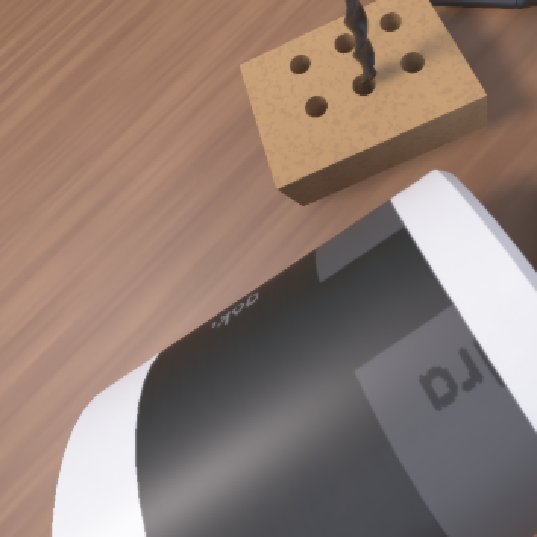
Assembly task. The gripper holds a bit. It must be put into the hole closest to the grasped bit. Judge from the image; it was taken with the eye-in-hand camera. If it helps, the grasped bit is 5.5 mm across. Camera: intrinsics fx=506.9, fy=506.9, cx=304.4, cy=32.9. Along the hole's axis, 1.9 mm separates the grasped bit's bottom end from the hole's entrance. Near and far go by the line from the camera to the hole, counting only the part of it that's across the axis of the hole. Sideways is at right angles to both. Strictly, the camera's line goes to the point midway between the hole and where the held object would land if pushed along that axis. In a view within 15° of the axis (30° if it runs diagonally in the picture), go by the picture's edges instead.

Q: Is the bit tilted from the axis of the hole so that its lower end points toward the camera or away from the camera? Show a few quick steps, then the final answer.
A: Lower end at (368, 77)
30 mm back along its center line: (352, 6)
If it were straight, that would be at (342, 21)
The difference has a component of 9.2 px away from the camera
At about 3.8 px/mm, that's 9.2 / 3.8 = 2.4 mm
Its top leans asin(2.4 / 30) = 5° that way, so its lower end points toward the camera
Final answer: Toward

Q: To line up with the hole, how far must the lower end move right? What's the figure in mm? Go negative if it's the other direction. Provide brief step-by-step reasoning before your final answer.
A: Lower end at (368, 77), hole at (364, 84)
Gap along the axis ≈ 1.9 mm
Pushed straight in, it lands at (370, 80)
Its miss has a component of 7.7 px right
Scale that way ≈ 3.72 px/mm
Offset = 7.7 / 3.72 = 2.1 mm
Final answer: -2.1

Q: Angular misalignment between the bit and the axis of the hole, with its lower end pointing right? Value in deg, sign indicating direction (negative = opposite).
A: -6

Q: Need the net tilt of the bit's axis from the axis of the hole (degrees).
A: 8 degrees
